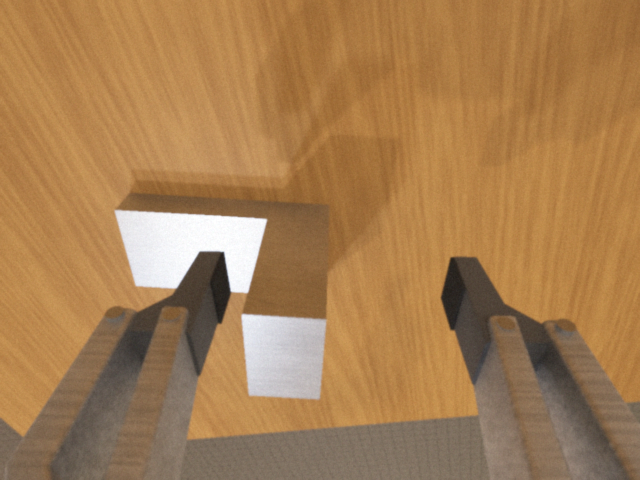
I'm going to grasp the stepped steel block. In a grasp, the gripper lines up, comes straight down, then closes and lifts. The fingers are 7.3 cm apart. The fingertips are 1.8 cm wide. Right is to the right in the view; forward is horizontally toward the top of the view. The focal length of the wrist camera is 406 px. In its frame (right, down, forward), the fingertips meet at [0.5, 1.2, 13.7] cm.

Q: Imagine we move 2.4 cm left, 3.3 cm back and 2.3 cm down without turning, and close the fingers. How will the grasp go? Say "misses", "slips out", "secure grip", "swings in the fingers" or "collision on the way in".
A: secure grip

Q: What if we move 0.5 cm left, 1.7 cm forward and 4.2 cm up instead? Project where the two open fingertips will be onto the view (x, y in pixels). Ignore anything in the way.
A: [159, 330] and [477, 339]

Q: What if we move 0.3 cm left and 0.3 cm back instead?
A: [219, 278] and [433, 283]

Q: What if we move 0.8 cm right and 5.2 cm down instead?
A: [271, 197] and [437, 200]

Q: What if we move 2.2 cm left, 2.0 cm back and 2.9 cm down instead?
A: [197, 264] and [368, 268]

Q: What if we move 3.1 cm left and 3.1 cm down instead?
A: [167, 220] and [348, 225]

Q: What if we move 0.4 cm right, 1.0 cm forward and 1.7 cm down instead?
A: [246, 222] and [451, 226]

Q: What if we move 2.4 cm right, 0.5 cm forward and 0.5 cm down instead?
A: [299, 253] and [515, 259]

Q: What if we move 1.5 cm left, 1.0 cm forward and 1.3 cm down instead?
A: [189, 225] and [397, 230]
